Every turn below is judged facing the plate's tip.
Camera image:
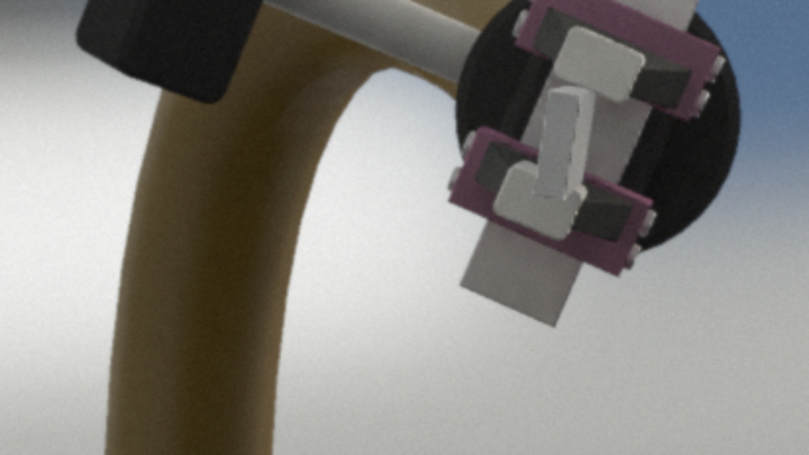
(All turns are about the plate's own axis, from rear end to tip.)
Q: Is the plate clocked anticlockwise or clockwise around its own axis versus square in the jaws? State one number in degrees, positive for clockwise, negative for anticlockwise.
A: -15

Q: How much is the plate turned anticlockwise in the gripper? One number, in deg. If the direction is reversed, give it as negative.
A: 15
